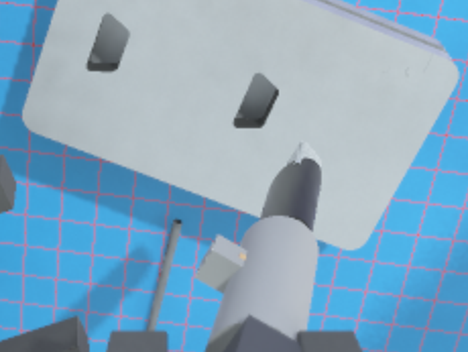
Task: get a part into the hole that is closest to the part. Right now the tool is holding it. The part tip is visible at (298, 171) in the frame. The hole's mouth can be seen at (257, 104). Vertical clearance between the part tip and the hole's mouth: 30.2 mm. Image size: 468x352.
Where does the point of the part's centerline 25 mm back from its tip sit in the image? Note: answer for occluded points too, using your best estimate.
(285, 224)

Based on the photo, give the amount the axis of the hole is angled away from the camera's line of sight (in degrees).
20

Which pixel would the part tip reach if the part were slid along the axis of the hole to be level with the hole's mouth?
(290, 115)

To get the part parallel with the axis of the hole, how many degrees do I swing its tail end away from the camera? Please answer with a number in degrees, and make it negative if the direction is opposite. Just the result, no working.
+4

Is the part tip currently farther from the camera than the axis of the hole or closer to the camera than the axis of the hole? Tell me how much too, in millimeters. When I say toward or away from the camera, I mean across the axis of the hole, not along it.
3.4 mm farther

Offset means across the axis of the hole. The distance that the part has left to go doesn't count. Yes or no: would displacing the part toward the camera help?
Yes

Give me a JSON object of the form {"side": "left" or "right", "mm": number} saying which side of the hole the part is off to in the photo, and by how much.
{"side": "right", "mm": 7.0}

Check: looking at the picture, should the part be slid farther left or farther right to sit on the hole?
Farther left

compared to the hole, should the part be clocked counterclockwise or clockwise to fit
counterclockwise

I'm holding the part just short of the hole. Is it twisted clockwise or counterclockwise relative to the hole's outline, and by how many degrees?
Clockwise, 6 degrees.

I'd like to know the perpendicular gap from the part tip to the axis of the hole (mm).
7.8
